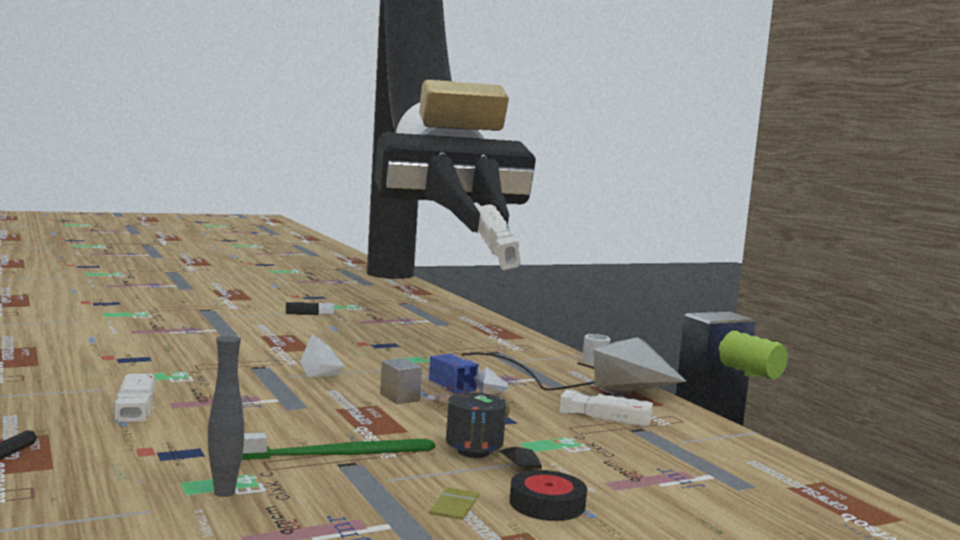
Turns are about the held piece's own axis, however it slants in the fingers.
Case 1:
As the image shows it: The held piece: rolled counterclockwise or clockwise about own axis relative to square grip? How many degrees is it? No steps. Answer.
Counterclockwise, 14.8 degrees
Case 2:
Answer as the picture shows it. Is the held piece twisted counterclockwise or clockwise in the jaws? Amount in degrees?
Counterclockwise, 14.8 degrees
